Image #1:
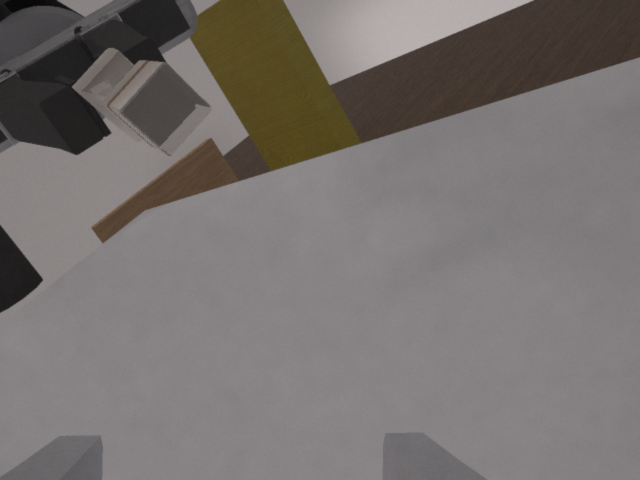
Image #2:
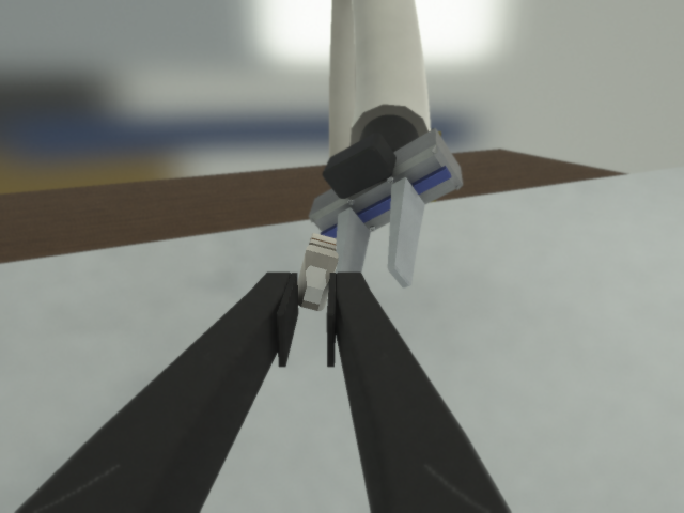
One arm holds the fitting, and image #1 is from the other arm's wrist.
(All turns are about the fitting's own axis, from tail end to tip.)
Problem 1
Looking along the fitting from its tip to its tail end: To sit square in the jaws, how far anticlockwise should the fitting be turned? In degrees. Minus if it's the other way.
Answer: -15
